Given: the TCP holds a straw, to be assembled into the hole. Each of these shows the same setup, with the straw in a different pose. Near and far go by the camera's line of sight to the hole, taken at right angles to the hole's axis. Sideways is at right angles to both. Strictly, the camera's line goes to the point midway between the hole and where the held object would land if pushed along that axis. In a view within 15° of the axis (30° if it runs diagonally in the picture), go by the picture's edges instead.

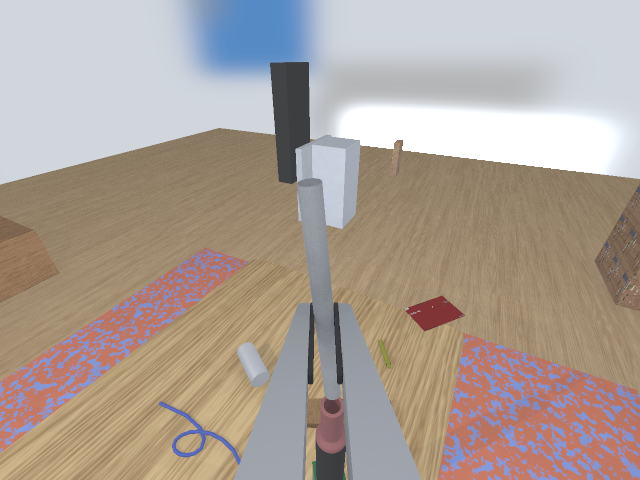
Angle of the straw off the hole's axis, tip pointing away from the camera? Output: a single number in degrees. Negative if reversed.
-1
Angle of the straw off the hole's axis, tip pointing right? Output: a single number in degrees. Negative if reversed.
5

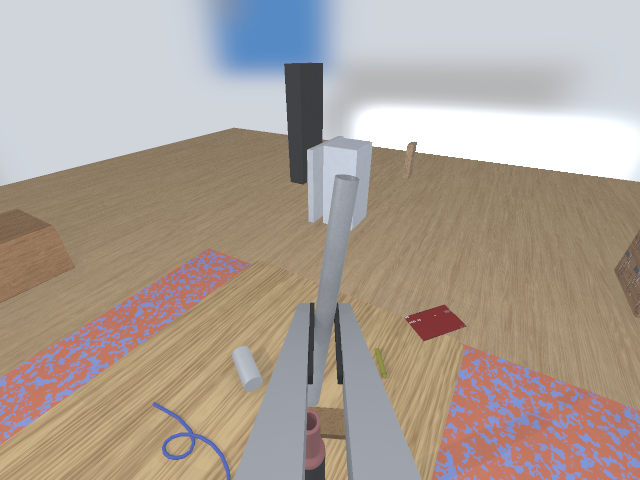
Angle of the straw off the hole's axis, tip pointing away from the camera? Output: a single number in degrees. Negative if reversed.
-6
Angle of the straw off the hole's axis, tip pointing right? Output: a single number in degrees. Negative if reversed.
-7

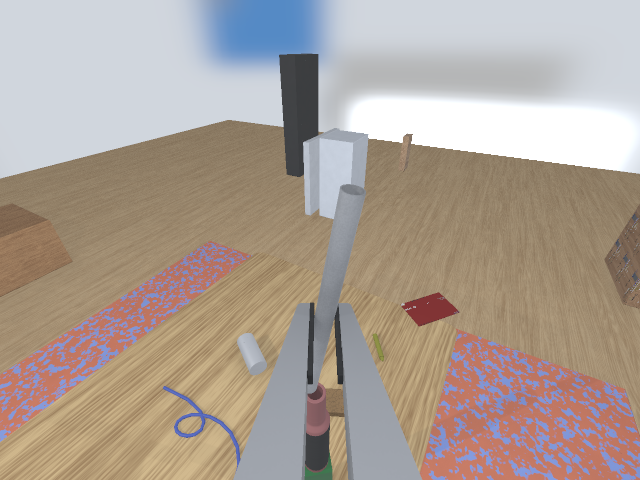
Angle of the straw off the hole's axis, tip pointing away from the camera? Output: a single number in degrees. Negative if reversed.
1
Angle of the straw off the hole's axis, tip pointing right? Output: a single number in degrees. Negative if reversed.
-8

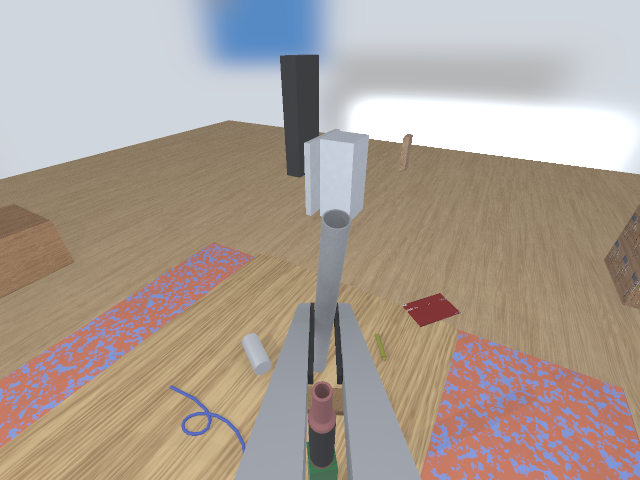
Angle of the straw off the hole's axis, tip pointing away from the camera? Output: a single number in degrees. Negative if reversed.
15
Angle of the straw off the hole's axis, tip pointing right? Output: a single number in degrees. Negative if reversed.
-3

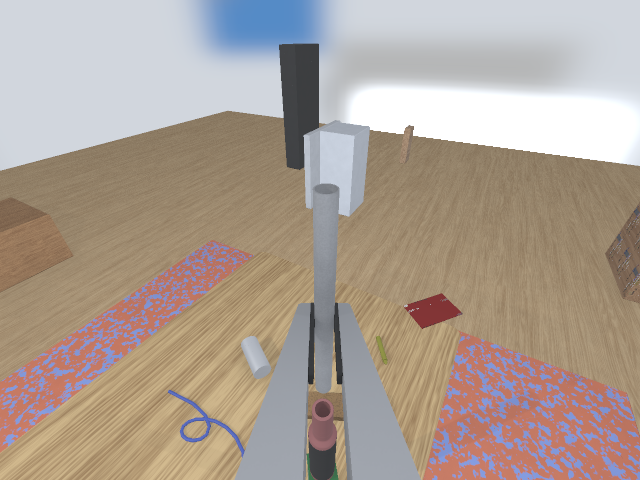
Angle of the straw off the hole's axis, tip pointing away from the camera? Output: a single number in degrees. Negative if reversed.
0
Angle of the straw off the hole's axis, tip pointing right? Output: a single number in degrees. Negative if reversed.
0

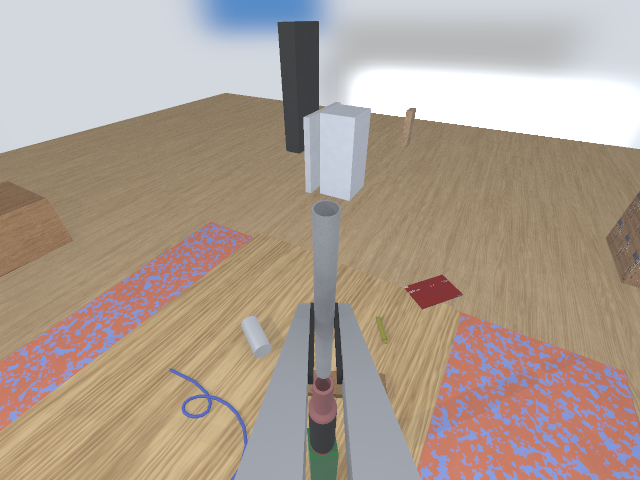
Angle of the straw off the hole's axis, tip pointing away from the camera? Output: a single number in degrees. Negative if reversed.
6
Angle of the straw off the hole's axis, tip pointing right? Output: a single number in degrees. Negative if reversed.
0

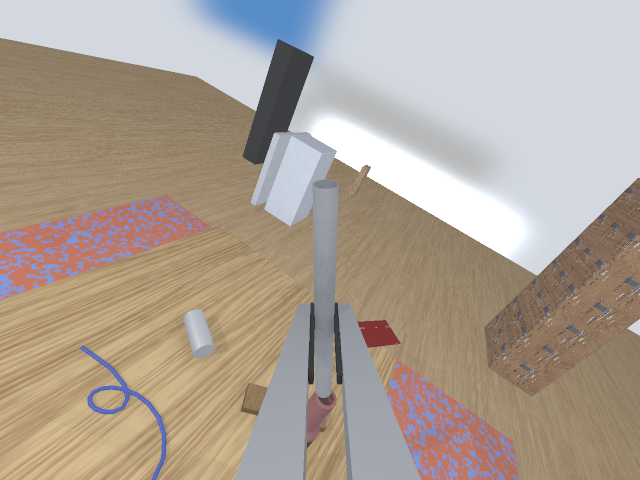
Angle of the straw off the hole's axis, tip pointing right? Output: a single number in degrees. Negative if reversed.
19

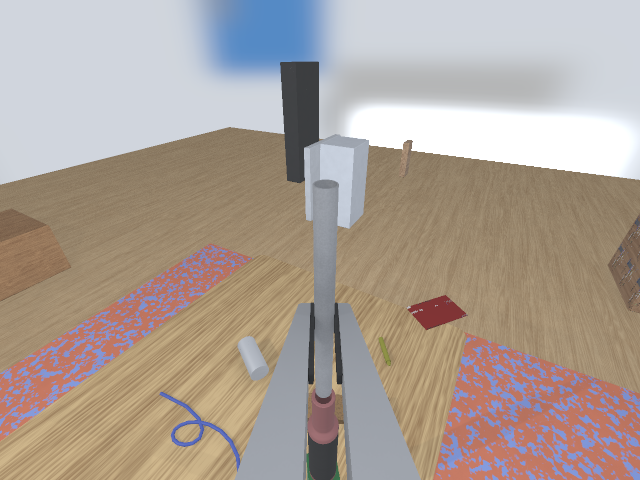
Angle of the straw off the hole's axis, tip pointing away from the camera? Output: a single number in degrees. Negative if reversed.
0
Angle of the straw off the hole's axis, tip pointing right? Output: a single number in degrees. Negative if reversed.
0
